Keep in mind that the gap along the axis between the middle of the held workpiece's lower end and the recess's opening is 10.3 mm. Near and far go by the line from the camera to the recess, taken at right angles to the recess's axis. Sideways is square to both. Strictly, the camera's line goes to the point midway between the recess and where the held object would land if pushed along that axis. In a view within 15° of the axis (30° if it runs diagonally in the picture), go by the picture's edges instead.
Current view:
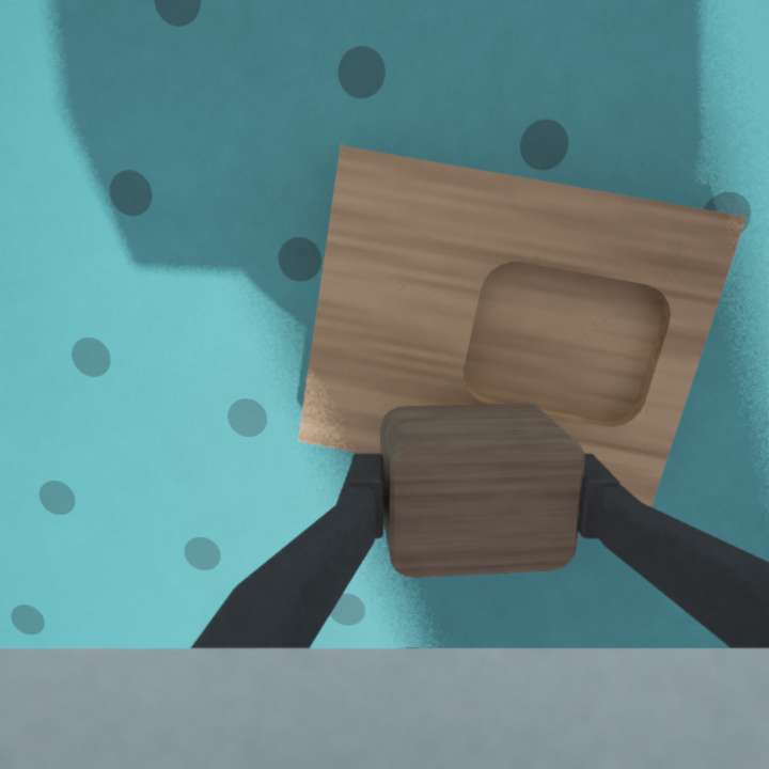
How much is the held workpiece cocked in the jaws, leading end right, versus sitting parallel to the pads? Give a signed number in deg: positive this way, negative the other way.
-5
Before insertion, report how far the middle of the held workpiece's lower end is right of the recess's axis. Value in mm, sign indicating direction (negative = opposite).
-31.6
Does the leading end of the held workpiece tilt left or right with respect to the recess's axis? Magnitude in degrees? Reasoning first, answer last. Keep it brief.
Leading end at (461, 463)
20 mm back along its center line: (482, 501)
If it were straight, that would be at (465, 501)
The difference has a component of 16.1 px right
At about 4.94 px/mm, that's 16.1 / 4.94 = 3.3 mm
Its back end leans asin(3.3 / 20) = 9° that way, so its leading end points left
=> Left, 9°
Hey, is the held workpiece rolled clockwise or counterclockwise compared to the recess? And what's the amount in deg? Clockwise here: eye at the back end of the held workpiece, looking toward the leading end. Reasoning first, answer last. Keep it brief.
Across its leading end, its midline runs from (383, 465) to (538, 460)
Matched to the recess, that would run from (384, 453) to (536, 473)
So it's rolled about 10° counterclockwise
=> Counterclockwise, 10°
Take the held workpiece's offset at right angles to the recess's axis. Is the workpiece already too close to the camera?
No
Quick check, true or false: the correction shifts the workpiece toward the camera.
True
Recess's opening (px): (563, 346)
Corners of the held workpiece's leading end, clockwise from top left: (383, 409), (542, 404), (534, 513), (383, 519)
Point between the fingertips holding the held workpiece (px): (472, 479)
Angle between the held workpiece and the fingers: 5°
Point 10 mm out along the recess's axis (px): (572, 356)
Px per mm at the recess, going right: 4.4
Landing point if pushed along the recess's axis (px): (460, 447)
